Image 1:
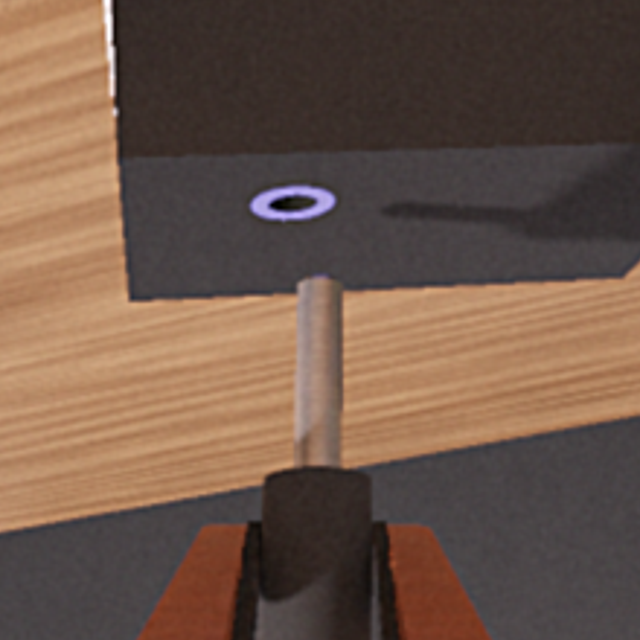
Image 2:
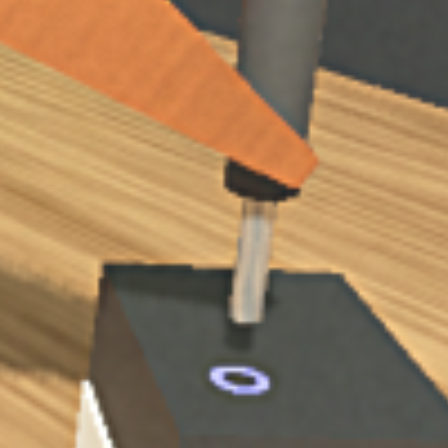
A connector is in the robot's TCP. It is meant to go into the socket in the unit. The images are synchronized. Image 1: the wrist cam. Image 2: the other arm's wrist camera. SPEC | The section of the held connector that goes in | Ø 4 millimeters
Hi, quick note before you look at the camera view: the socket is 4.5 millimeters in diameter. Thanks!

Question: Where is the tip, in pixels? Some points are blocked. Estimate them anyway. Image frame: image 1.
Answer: [320, 280]
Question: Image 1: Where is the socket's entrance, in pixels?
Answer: [293, 203]
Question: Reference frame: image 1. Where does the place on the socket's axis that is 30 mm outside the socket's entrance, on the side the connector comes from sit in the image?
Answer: [322, 540]
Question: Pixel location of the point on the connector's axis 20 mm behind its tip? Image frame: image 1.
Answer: [317, 504]
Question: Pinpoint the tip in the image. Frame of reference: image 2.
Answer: [245, 319]
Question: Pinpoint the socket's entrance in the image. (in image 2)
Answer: [239, 379]
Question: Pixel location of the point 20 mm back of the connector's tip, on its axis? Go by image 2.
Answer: [263, 170]
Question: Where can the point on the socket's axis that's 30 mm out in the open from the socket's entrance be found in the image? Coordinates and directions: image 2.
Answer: [278, 147]
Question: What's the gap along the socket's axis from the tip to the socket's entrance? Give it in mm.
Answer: 7 mm
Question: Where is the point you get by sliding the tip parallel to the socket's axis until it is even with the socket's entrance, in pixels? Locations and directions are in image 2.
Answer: [236, 373]
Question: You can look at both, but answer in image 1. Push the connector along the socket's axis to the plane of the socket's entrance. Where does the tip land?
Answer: [313, 202]
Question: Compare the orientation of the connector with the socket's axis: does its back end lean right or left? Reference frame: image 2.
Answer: Left
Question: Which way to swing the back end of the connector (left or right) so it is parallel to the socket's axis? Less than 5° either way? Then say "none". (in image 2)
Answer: none
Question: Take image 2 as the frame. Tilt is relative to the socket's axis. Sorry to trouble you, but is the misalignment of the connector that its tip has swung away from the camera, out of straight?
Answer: Yes
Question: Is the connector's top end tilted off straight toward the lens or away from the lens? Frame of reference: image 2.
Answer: Toward the lens, 7 degrees.
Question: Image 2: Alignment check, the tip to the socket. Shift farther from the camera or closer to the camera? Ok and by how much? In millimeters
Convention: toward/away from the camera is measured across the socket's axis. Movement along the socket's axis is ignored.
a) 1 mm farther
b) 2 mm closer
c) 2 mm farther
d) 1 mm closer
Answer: b
